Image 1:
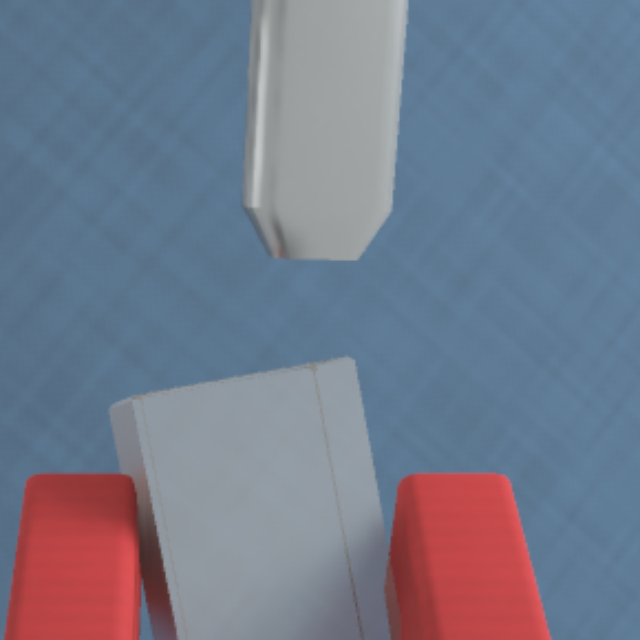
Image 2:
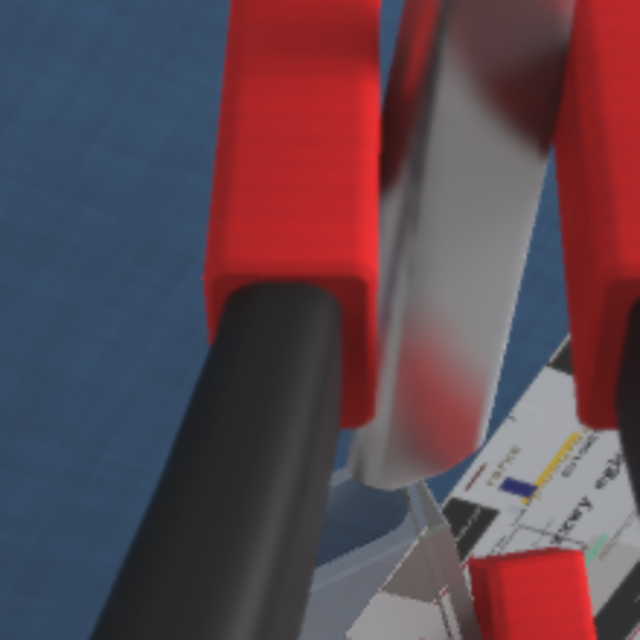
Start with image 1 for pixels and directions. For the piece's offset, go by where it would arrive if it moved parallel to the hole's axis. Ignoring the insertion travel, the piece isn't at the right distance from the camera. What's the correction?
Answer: Move it farther from the camera.

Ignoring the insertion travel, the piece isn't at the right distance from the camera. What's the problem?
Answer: It's too close to the camera.

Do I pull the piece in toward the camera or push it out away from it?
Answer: Push it out away from the camera, 2.2 mm.

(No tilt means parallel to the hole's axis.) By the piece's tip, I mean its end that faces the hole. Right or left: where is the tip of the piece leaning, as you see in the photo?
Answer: left

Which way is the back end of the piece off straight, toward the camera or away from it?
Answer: Toward the camera, by 11°.

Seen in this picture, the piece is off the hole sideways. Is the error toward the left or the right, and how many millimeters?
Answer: Toward the right, 9.0 mm

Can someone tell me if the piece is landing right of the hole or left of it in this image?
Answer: It's landing right of it.
